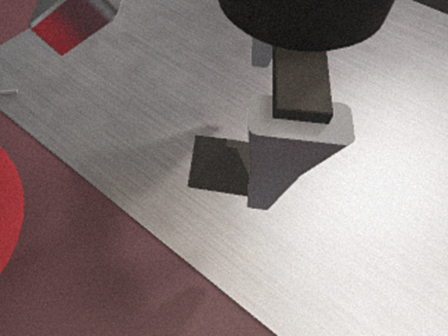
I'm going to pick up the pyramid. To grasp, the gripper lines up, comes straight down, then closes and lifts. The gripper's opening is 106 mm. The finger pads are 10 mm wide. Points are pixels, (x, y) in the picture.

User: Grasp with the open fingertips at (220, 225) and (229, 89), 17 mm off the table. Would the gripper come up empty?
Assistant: Yes.
